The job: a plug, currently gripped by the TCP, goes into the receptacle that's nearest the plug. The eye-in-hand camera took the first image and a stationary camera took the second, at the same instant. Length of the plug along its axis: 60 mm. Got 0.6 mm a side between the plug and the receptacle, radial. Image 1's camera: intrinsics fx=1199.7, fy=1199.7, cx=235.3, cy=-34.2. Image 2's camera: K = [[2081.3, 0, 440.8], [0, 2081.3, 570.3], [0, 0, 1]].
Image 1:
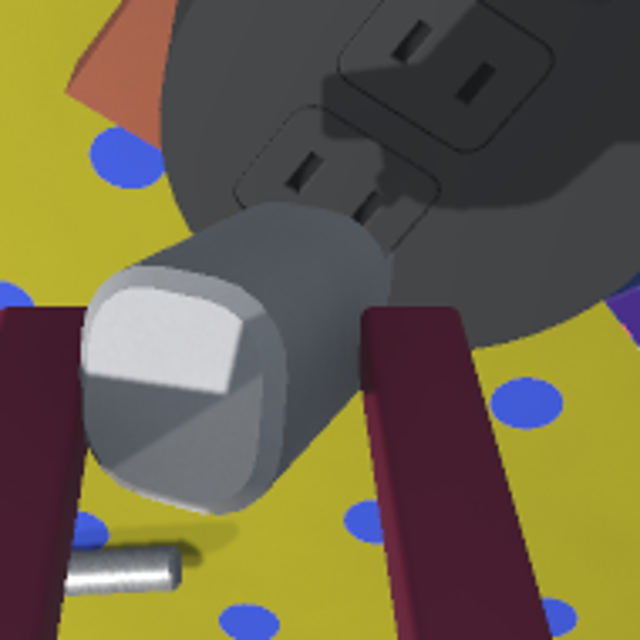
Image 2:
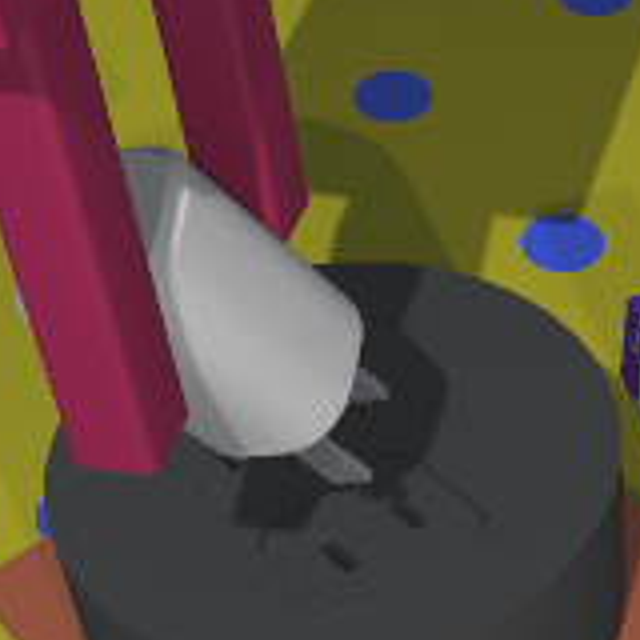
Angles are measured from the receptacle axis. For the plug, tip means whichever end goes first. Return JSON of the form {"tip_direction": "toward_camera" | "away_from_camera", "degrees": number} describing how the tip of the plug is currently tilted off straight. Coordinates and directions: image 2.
{"tip_direction": "away_from_camera", "degrees": 13}
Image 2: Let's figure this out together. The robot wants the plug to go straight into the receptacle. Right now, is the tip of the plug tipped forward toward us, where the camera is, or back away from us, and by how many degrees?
Back away from us, 13 degrees.
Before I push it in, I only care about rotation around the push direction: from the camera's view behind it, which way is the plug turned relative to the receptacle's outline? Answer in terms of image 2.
Counterclockwise
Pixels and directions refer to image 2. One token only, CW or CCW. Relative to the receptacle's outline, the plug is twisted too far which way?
CCW
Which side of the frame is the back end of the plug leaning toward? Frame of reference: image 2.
Left
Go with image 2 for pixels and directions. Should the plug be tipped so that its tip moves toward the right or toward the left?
Its tip should move toward the left.
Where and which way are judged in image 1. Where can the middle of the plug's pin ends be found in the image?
(347, 263)
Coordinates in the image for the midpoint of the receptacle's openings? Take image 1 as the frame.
(337, 191)
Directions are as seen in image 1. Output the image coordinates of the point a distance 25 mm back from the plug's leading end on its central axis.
(289, 306)
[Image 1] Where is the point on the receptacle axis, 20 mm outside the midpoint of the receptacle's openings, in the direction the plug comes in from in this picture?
(343, 265)
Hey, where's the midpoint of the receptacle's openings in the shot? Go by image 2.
(373, 531)
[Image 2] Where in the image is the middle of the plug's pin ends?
(362, 437)
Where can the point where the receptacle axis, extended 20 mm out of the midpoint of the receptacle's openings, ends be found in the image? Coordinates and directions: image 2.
(357, 434)
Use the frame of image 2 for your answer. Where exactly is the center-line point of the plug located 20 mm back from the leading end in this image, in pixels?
(282, 376)
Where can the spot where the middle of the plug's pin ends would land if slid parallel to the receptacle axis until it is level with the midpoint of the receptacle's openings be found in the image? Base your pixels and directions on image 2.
(377, 528)
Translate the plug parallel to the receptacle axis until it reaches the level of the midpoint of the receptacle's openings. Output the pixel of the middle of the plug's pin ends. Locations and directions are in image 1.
(340, 194)
